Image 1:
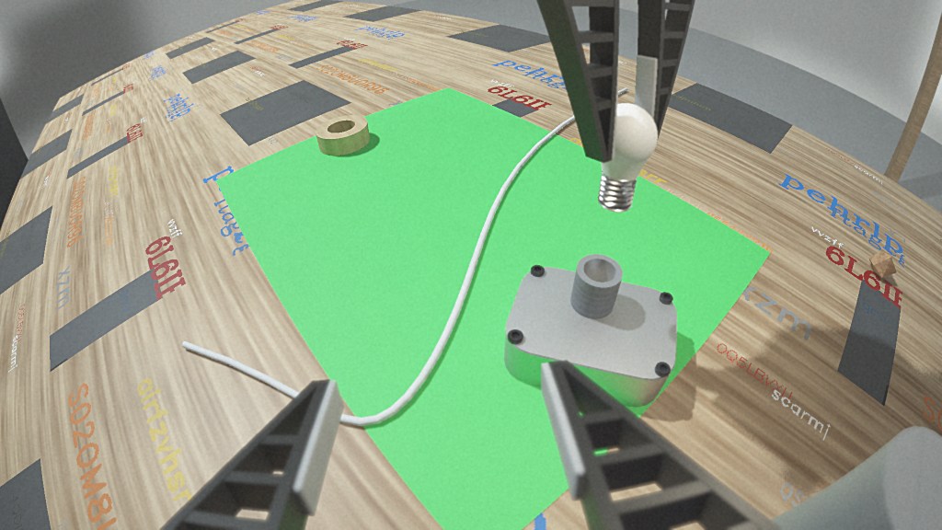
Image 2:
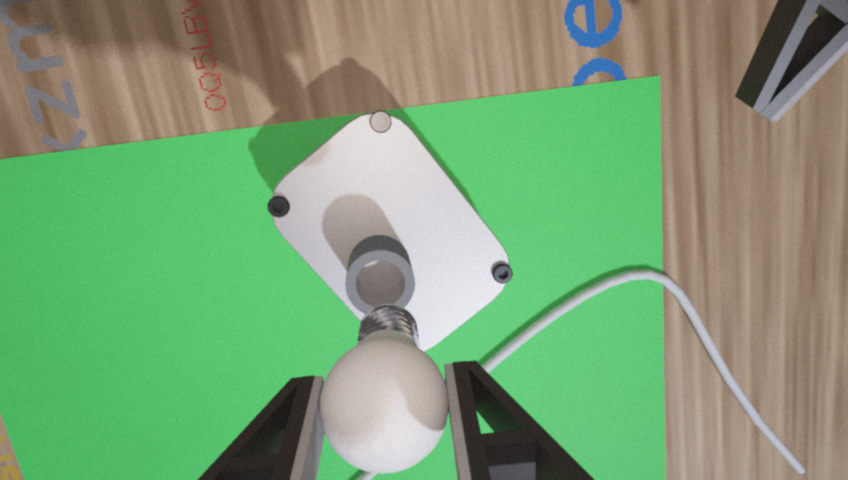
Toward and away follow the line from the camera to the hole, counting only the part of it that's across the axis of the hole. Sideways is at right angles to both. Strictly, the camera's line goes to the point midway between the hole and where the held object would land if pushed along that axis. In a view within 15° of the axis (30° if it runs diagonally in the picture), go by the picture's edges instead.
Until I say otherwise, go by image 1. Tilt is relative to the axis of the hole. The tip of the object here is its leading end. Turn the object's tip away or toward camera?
away

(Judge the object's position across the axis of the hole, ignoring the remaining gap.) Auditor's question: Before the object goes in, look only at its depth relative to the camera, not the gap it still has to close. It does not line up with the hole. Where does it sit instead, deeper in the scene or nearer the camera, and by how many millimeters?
Nearer the camera, 1.5 mm
